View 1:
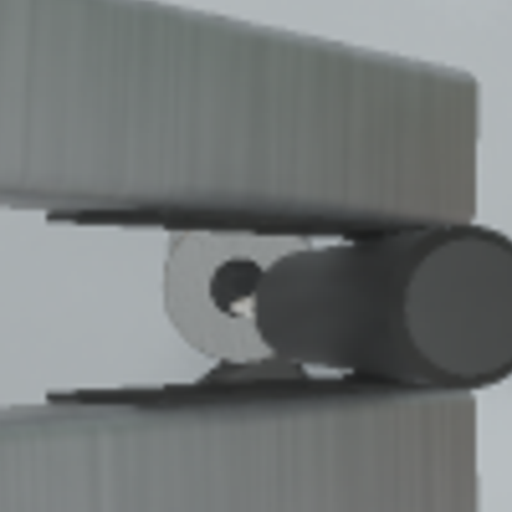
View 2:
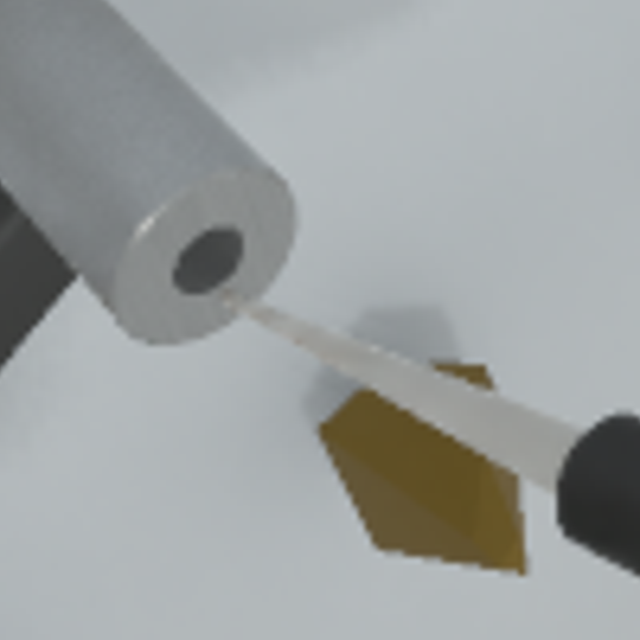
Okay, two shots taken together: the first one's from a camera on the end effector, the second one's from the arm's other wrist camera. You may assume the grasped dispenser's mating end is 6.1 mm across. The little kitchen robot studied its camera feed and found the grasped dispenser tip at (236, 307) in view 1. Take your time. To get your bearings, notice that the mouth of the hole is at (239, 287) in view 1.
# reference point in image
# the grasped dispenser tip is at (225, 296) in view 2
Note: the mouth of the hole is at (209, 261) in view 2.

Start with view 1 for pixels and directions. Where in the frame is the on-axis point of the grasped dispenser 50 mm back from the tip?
(309, 307)
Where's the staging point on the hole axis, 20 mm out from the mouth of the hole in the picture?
(241, 338)
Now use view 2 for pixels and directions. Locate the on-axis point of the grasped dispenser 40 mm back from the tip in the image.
(530, 443)
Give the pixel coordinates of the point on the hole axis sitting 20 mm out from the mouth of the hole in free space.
(329, 393)
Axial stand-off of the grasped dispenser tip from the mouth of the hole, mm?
3.5 mm
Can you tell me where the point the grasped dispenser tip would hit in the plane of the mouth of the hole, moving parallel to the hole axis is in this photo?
(205, 274)
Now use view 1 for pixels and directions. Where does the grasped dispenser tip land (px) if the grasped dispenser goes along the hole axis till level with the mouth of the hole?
(236, 298)
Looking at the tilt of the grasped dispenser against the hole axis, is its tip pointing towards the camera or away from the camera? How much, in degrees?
away, 17°
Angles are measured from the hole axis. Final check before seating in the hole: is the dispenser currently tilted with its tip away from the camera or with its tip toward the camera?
It is tilted with its tip 17° away from the camera.
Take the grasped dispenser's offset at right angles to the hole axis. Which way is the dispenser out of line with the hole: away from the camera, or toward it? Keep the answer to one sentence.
It is out of line away from the camera.
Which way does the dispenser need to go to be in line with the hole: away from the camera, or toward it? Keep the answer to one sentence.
It needs to go toward the camera.
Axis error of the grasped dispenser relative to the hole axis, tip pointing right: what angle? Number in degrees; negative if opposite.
-8
